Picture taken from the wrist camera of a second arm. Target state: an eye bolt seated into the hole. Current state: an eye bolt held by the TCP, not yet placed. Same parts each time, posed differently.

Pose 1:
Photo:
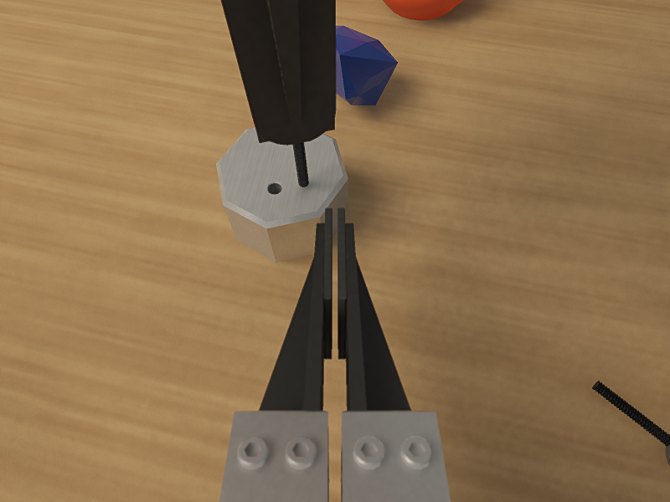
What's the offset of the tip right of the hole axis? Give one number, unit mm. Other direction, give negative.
10.9
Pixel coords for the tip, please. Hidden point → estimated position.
[303, 183]
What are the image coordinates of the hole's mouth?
[274, 188]
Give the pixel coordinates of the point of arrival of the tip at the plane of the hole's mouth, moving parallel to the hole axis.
[304, 185]

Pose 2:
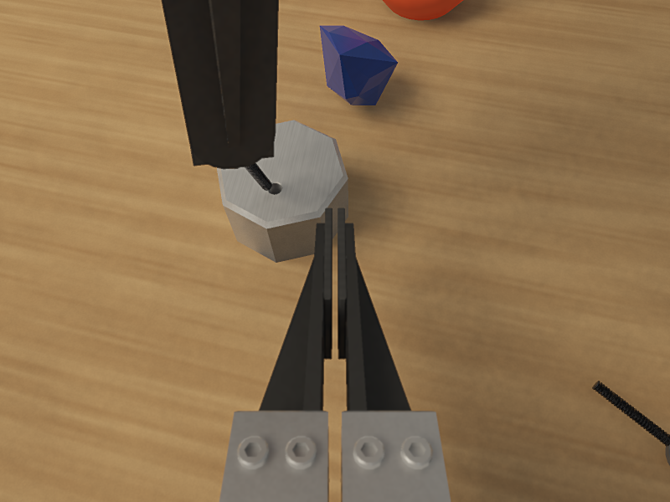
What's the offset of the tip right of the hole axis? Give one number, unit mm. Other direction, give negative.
-2.5
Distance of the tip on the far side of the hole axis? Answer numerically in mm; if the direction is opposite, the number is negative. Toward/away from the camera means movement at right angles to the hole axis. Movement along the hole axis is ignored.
-0.5
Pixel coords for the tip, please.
[267, 185]
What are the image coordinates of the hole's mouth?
[274, 188]
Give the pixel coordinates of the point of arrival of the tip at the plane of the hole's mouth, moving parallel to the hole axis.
[268, 190]

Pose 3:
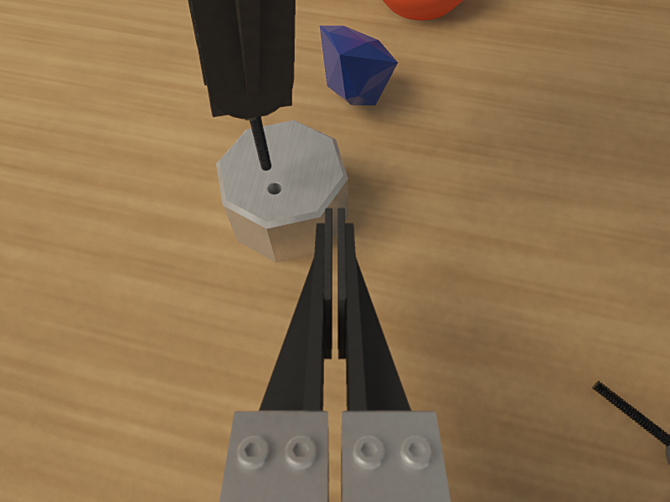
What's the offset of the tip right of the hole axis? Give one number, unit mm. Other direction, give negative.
-1.2
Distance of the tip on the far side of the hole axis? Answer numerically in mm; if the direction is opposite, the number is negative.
3.4
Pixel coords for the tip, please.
[266, 166]
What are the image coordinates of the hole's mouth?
[274, 188]
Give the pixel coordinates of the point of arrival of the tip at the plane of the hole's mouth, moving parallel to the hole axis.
[269, 181]

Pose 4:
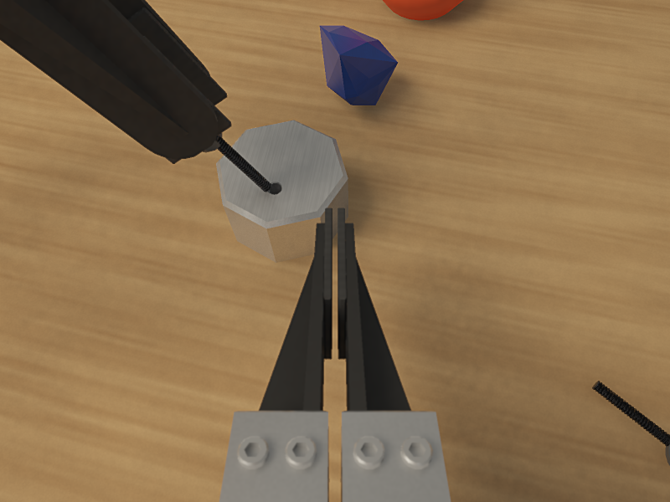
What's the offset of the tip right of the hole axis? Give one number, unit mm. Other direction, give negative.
-2.4
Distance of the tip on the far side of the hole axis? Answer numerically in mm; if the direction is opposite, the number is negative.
-0.2
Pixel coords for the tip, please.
[267, 187]
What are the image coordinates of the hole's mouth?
[274, 188]
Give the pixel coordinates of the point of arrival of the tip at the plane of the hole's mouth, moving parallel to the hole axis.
[268, 190]

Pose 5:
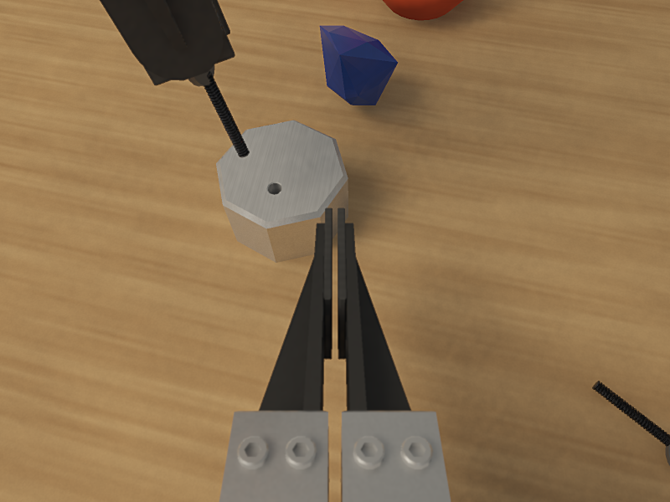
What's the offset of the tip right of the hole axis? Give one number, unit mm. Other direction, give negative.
-7.4
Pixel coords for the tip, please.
[244, 154]
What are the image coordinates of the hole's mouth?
[274, 188]
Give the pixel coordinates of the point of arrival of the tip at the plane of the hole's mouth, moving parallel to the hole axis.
[255, 192]

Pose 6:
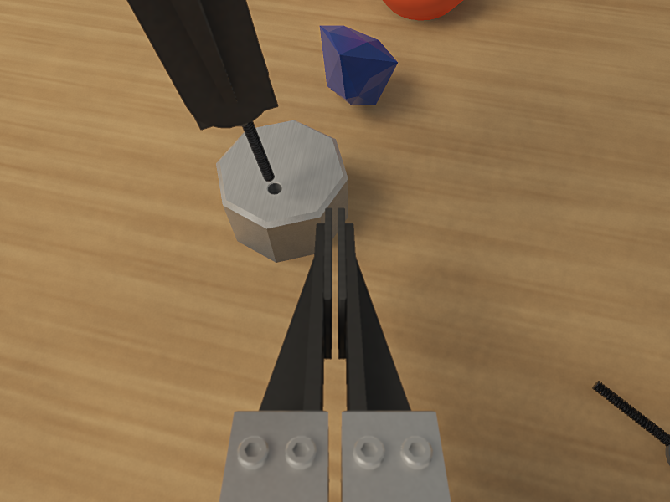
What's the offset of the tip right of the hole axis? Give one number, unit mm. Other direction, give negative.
-1.0
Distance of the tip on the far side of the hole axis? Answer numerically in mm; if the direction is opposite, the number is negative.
-2.4
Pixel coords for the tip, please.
[269, 177]
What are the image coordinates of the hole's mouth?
[274, 188]
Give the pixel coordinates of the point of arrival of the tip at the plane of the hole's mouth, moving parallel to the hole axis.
[273, 193]

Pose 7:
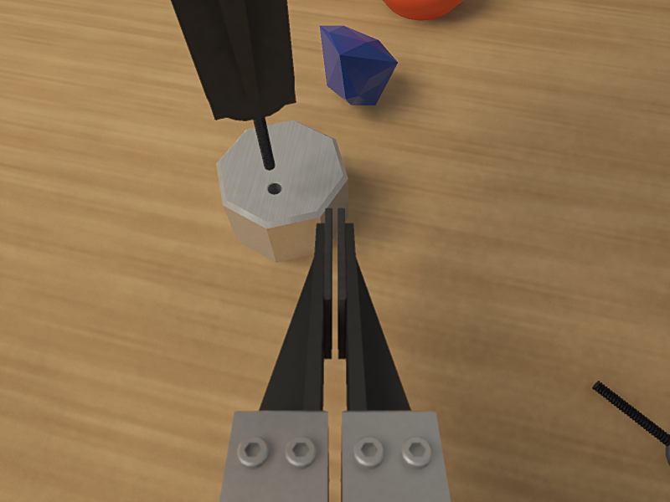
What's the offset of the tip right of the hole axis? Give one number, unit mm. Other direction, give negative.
0.0
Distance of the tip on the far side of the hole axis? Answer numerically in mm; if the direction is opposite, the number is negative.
0.0
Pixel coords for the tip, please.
[269, 166]
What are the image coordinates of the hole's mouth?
[274, 188]
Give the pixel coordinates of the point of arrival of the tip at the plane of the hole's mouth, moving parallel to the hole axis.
[274, 188]

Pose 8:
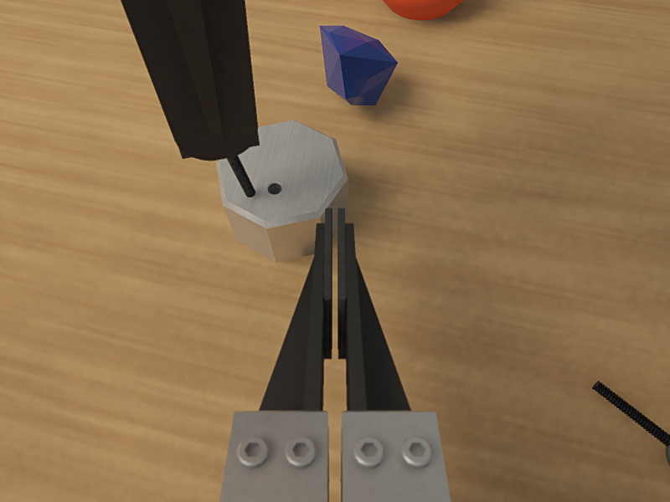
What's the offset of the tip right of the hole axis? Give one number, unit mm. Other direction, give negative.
-9.1
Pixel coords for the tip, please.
[250, 193]
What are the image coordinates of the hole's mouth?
[274, 188]
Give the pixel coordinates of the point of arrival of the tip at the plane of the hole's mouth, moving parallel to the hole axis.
[250, 193]
